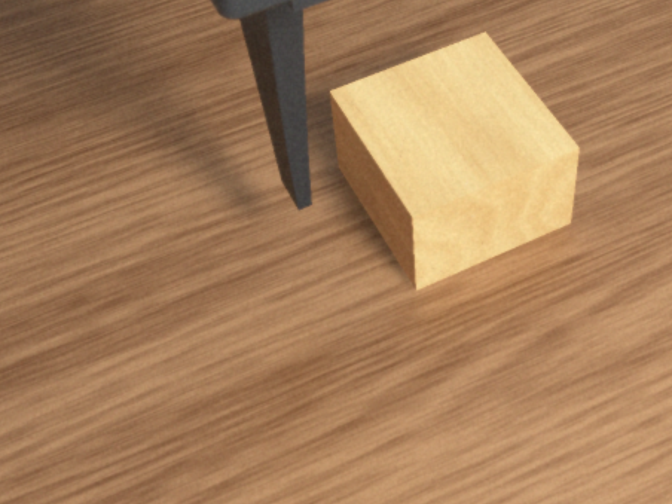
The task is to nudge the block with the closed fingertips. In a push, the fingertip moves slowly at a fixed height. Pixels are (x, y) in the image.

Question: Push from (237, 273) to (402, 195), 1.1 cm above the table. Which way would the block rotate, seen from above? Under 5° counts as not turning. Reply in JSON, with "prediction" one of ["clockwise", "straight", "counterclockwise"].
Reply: {"prediction": "straight"}
